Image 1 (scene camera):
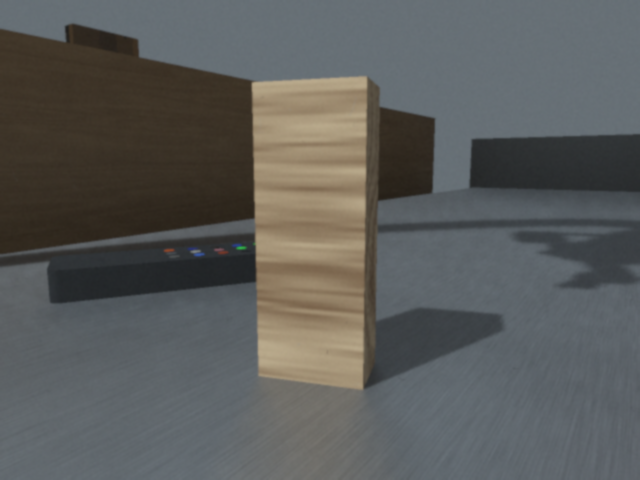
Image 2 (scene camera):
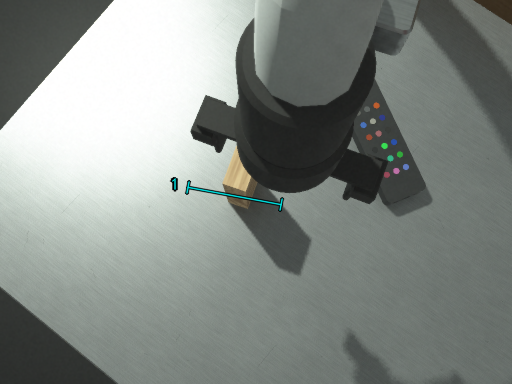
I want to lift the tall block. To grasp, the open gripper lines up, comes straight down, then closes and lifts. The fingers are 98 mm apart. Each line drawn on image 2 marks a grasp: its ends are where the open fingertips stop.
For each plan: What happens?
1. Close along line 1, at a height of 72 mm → It's held firmly, and lifts cleanly.
